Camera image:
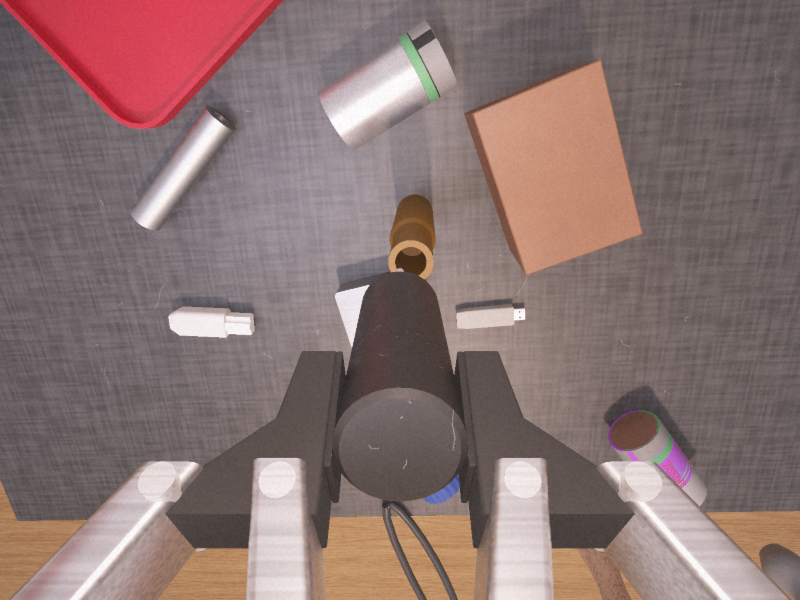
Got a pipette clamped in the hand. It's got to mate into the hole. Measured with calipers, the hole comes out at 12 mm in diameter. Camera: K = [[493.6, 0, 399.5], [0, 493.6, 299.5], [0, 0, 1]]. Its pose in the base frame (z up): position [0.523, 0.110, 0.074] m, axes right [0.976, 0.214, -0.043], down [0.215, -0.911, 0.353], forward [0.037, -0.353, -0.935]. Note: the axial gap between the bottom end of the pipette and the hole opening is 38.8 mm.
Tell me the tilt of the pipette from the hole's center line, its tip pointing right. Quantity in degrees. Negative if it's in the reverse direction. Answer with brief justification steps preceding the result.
Tip at x=400, y=271
50 mm back along its center line: x=400, y=340
If it were straight, that would be at x=389, y=344
The difference has a component of 9.9 px right
At about 4.85 px/mm, that's 9.9 / 4.85 = 2.0 mm
Its back end leans asin(2.0 / 50) = 2° that way, so its tip points left
=> -2
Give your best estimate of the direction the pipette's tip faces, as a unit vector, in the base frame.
[-0.04, -0.02, -1.00]
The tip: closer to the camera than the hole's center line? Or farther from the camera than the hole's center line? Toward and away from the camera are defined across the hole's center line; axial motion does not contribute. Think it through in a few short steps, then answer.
Tip at x=400, y=271, hole at x=410, y=262
Gap along the axis ≈ 38.8 mm
Pushed straight in, it lands at x=404, y=240
Its miss has a component of 20.8 px closer to the camera
Scale that way ≈ 2.57 px/mm
Offset = 20.8 / 2.57 = 8.1 mm
=> Closer
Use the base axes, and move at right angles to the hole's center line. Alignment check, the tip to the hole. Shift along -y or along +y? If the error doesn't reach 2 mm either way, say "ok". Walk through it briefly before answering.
Move right ≈ 3.3 mm, along [0.99, 0.12, 0.00]
Move farther from the camera ≈ 8.1 mm, along [0.12, -0.99, 0.00]
y: 3.3 × 0.12 + 8.1 × -0.99 = -7.6 mm
=> -y
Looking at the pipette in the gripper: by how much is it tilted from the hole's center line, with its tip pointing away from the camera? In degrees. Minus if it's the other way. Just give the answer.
+1
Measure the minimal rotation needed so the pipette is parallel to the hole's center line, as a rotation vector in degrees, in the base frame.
[1, -2, 0]
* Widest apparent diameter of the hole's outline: 32 px
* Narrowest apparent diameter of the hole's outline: 30 px
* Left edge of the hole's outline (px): x=395, y=260
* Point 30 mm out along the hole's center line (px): x=408, y=288
